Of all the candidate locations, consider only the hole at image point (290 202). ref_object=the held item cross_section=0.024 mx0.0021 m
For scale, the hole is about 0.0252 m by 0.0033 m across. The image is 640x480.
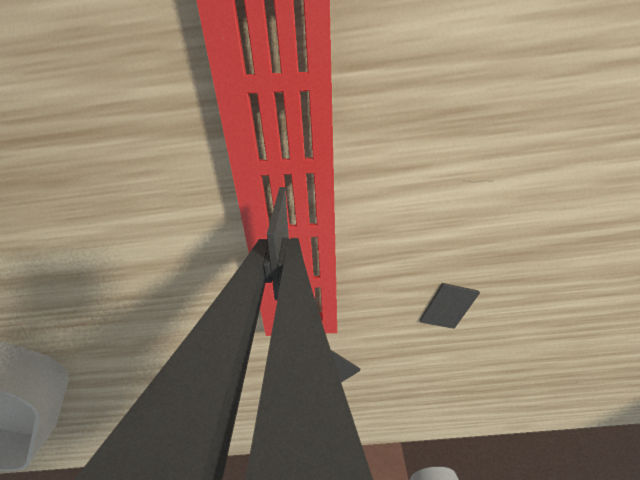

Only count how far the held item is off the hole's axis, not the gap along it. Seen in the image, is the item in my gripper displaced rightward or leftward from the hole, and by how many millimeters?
Leftward, 1.0 mm
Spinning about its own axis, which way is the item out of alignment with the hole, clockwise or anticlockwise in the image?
It's out clockwise.
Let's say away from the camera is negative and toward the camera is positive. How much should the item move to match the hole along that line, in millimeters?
-3.9 mm
